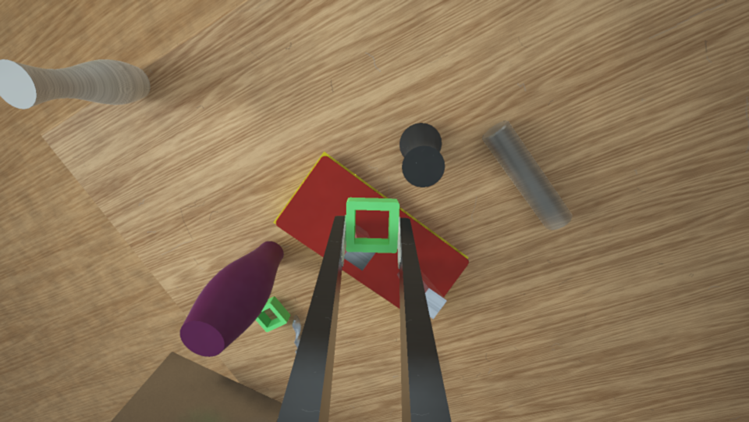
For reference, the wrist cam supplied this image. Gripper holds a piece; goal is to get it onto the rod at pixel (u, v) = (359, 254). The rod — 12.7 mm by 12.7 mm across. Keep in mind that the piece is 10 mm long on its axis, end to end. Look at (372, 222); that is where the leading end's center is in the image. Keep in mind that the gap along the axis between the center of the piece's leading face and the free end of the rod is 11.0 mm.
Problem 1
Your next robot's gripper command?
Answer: Tilt the piece's rear end 5 degrees to the right and 6 degrees toward the top of the picture, pivoting on its leading end. Roll it 35 degrees clockwise, as seen from its rear end. Shift the piece 6 mm to the left and 19 mm toward the bottom of the picture. Then push it straight on.
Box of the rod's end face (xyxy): [342, 237, 376, 270]
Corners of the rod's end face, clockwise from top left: (356, 237), (376, 251), (362, 270), (342, 257)
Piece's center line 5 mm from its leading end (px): (372, 224)
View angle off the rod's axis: 14 degrees
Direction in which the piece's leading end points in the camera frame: [-0.01, -0.22, 0.98]
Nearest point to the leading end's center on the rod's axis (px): (360, 259)
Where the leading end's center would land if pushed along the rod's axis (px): (370, 219)
